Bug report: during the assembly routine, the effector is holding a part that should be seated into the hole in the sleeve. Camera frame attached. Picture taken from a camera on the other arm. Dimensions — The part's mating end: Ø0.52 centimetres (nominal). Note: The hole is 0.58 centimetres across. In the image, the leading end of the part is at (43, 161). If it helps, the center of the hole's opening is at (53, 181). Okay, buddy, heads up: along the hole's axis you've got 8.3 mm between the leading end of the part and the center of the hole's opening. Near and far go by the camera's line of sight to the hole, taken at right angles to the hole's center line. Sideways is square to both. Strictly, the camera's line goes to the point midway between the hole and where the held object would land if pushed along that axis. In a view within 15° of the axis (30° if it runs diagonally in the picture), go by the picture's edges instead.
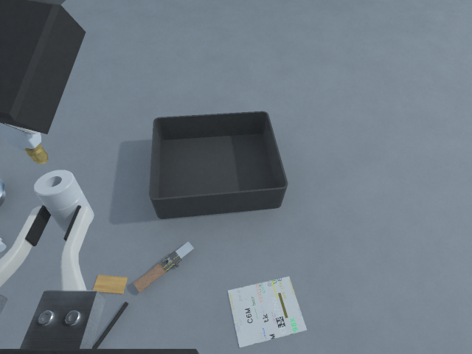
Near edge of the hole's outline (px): (56, 185)
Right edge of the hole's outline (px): (61, 178)
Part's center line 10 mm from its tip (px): (26, 138)
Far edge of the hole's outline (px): (51, 177)
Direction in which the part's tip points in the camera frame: [0.19, 0.75, 0.63]
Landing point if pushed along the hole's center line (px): (53, 177)
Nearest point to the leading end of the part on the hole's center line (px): (43, 165)
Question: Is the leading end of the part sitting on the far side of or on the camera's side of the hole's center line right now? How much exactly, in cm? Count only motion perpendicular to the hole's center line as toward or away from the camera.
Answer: 0.2 cm to the far side
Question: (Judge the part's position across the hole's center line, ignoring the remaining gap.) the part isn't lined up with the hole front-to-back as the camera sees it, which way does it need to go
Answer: forward, toward the camera
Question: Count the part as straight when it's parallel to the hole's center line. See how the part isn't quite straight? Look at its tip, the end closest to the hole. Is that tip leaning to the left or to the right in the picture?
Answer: Right
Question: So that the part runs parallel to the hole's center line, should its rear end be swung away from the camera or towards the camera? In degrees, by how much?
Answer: 10 degrees towards
